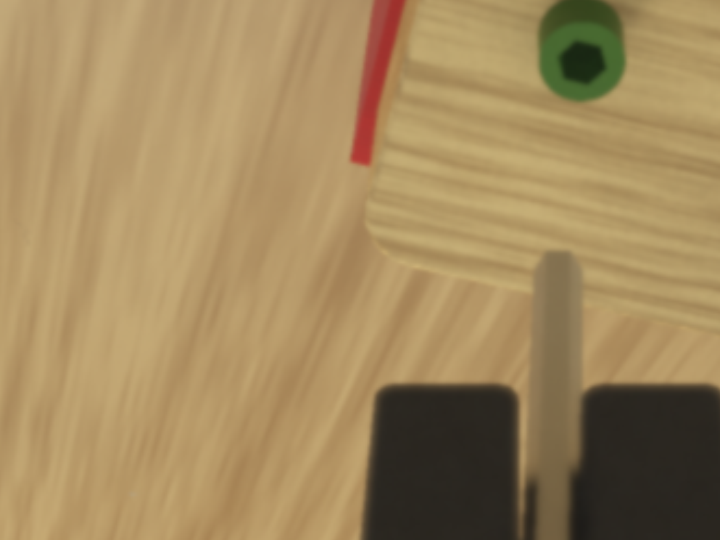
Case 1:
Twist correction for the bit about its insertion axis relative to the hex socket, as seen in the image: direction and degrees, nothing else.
clockwise 15°

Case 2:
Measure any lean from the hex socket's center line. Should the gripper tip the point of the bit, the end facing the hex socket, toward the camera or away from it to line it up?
Toward the camera

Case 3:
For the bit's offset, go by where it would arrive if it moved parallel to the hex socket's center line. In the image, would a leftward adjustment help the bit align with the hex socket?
No

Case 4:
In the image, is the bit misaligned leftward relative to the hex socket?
Yes
